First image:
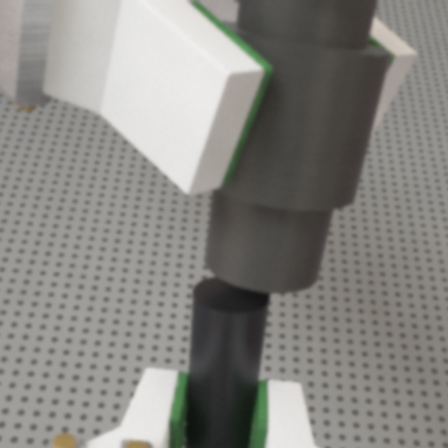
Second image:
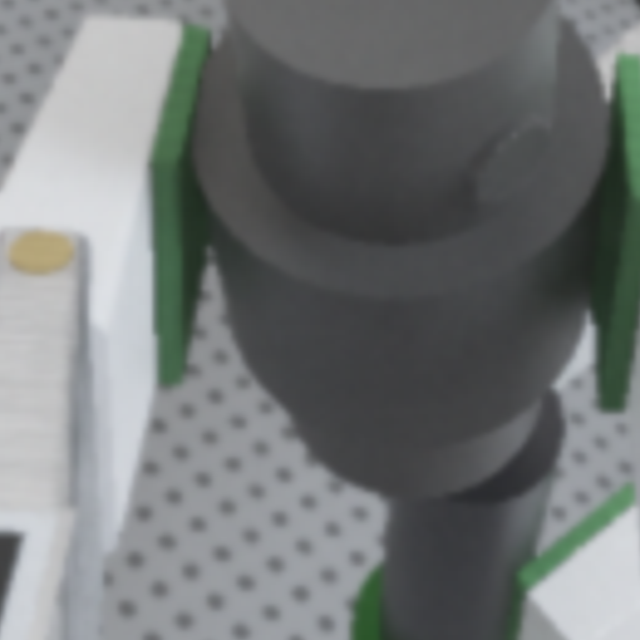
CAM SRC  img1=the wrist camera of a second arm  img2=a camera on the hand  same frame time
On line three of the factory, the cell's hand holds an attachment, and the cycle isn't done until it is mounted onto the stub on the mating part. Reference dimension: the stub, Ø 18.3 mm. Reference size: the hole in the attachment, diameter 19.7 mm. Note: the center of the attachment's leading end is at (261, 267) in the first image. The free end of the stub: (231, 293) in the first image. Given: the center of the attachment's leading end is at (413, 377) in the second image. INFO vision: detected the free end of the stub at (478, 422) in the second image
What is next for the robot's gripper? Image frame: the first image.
Tilt the attachment's rear end 3° left and 3° to the near side, pivoting on its leading end. Shift the attachment 6.2 mm left and 4.2 mm to the near side. Then guide it straight on.
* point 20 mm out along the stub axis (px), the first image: (239, 210)
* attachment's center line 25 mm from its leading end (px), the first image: (280, 158)
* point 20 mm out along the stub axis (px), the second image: (492, 332)
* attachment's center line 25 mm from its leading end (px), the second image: (406, 252)
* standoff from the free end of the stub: 5.4 mm
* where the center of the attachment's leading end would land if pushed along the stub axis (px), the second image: (411, 400)
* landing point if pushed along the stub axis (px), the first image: (258, 288)
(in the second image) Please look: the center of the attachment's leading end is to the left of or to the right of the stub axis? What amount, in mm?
7.3 mm left
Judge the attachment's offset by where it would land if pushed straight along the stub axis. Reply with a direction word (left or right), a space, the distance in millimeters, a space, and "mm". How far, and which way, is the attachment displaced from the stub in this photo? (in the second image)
left 7.3 mm
